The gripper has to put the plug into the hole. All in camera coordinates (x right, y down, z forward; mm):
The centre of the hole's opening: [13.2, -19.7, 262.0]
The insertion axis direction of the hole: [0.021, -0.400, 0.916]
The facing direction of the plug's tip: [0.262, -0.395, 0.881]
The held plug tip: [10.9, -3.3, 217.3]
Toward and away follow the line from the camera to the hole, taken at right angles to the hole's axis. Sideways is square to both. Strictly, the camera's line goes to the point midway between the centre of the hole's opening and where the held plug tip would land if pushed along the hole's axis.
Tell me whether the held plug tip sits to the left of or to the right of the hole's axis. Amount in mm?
Left, 1.0 mm

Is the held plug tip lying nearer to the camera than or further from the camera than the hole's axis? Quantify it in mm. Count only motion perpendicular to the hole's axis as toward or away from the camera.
Nearer, 2.9 mm

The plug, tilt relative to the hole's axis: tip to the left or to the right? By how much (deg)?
Right, 14°
